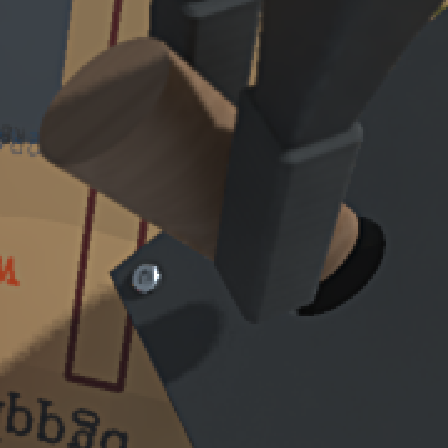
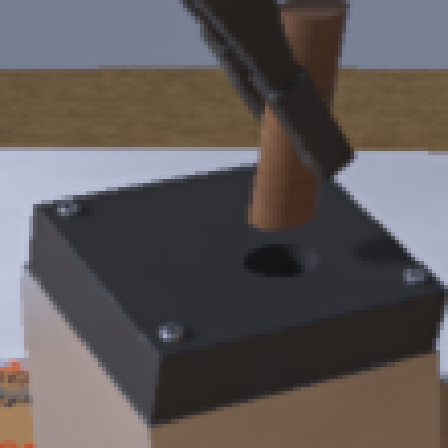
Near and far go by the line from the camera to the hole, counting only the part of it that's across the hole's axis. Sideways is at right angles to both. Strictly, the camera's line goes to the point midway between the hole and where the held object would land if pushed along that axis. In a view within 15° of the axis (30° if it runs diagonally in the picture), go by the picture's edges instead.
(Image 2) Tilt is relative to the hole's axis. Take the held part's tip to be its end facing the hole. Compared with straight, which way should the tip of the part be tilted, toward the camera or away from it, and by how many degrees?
Toward the camera, 2°
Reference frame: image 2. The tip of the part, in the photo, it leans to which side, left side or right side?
right
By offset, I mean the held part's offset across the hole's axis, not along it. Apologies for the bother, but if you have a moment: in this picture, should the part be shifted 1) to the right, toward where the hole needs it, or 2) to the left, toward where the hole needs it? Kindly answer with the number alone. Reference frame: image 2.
1
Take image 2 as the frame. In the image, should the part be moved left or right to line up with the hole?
Right
